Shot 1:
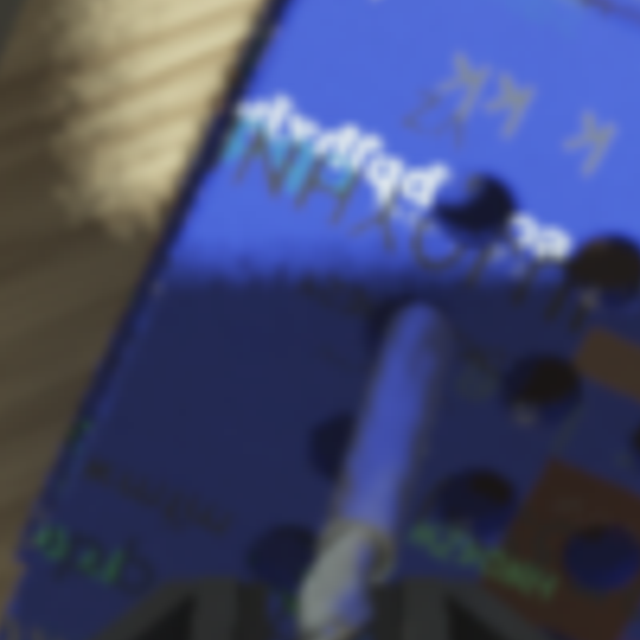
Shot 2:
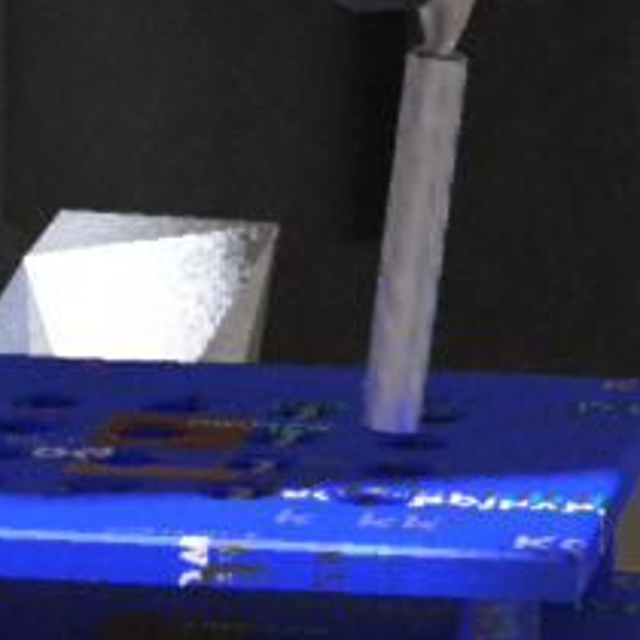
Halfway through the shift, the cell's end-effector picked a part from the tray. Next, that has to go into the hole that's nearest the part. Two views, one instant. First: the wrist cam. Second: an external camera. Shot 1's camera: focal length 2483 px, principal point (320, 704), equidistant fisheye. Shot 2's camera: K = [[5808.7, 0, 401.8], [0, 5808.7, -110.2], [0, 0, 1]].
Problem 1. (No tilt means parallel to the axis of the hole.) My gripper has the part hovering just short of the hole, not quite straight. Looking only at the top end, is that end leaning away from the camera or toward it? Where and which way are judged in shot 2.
Away from the camera.

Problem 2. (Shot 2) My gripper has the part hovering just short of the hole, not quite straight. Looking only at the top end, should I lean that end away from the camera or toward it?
Toward the camera.

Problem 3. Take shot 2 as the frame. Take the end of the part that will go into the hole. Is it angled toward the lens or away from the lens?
Toward the lens

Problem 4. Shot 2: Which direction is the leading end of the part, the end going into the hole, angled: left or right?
left

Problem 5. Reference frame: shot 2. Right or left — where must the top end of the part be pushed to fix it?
It must be pushed to the left.

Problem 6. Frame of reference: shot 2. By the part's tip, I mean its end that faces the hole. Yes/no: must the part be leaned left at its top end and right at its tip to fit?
yes

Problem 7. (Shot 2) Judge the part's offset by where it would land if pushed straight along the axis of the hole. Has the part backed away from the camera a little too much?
No
